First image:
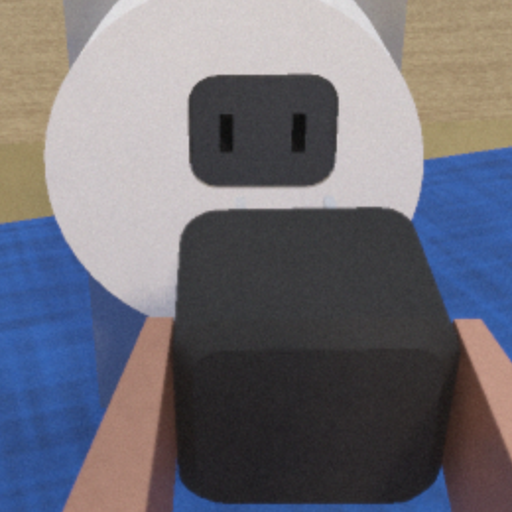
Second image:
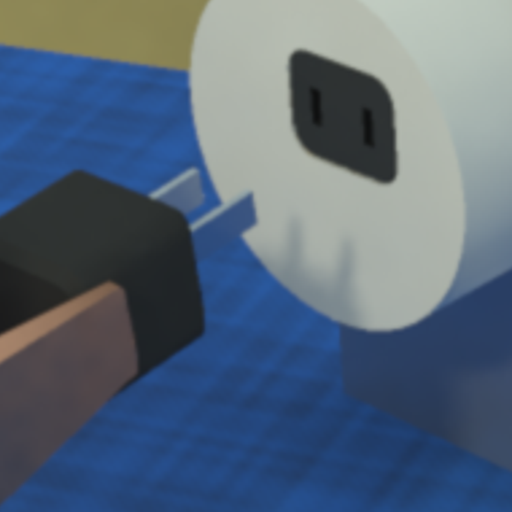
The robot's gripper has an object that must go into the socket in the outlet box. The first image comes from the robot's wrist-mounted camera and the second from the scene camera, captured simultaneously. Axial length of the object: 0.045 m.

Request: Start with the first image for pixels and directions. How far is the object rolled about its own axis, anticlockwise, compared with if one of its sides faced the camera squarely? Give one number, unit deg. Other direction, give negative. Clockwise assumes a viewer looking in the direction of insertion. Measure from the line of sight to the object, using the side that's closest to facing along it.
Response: -8
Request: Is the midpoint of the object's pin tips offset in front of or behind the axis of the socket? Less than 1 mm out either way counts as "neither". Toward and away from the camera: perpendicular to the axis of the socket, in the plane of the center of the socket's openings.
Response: Behind
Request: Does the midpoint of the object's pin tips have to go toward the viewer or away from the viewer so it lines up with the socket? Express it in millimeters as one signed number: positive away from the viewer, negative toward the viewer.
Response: -2
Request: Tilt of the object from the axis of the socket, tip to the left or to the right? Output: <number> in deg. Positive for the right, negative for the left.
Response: -1
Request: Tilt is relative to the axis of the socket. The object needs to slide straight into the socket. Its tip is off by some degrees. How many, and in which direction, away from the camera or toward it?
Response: 6 degrees, toward the camera.
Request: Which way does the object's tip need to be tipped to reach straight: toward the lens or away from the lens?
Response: Away from the lens, by 6°.
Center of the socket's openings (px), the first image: (262, 133)
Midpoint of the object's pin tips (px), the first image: (283, 214)
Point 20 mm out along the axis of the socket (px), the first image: (264, 176)
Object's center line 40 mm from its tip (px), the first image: (309, 400)
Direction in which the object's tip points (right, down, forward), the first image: [0.03, -0.54, 0.84]
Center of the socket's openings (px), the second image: (342, 117)
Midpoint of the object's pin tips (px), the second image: (226, 194)
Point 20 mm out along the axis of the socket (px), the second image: (257, 158)
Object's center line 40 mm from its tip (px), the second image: (49, 310)
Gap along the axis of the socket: 30 mm
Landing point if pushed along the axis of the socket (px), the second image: (353, 131)
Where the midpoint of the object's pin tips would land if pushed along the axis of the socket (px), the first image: (276, 143)
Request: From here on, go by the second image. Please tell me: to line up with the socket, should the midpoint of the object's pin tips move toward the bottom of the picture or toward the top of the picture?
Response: Up
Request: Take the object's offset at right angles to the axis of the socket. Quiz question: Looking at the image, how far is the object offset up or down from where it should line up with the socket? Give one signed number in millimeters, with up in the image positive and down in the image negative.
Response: -3 mm
